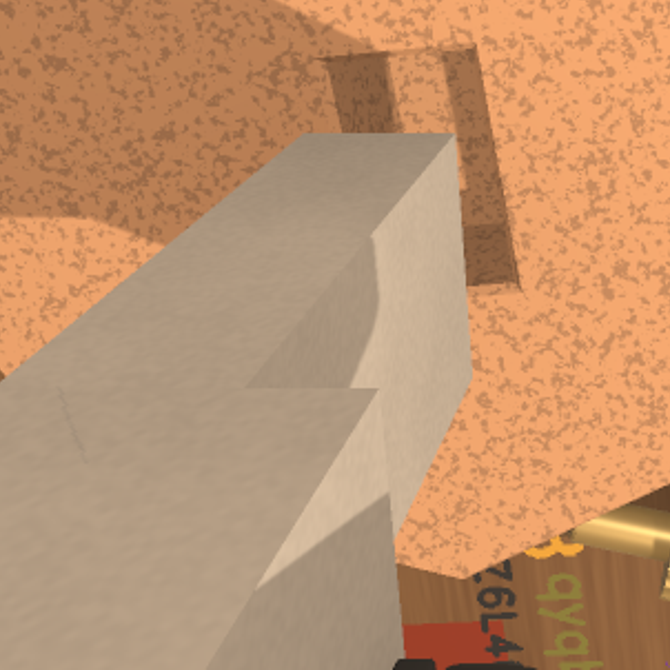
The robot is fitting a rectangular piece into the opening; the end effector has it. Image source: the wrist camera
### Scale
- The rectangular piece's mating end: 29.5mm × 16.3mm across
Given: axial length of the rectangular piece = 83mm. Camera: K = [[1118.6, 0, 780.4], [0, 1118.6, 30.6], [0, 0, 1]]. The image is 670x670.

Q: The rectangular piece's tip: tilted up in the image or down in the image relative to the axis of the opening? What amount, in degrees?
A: down, 1.5°
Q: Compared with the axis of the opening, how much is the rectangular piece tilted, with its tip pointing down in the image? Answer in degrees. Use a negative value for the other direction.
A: 1.5
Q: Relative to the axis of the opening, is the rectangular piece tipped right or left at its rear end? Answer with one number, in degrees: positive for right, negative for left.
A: 0.4
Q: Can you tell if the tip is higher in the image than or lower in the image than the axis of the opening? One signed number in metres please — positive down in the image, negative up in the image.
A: 0.0044
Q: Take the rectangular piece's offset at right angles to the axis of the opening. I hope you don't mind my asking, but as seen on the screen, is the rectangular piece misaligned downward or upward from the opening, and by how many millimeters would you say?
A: Downward, 4.4 mm
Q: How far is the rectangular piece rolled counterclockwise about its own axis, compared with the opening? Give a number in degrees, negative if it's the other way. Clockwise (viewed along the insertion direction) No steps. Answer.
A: -6.1
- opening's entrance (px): [420, 179]
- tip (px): [390, 258]
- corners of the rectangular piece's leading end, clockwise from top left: [304, 132], [455, 133], [472, 377], [330, 377]
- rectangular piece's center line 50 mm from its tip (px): [143, 587]
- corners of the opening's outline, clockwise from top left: [323, 65], [469, 51], [512, 286], [375, 298]
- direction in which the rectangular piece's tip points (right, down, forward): [0.00, -0.25, 0.97]
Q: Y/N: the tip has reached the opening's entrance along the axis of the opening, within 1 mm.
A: no
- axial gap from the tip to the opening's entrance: 0.0120 m
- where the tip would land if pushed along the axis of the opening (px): [424, 212]
